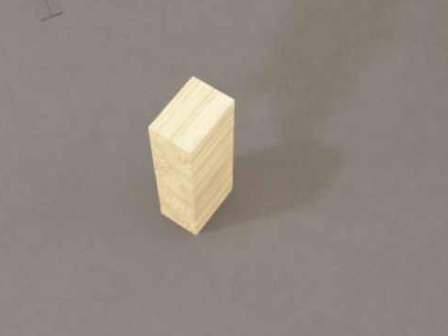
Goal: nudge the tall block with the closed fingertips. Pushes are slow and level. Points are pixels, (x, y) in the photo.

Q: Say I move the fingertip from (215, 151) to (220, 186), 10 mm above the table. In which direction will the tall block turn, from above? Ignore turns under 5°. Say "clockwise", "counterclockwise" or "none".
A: clockwise
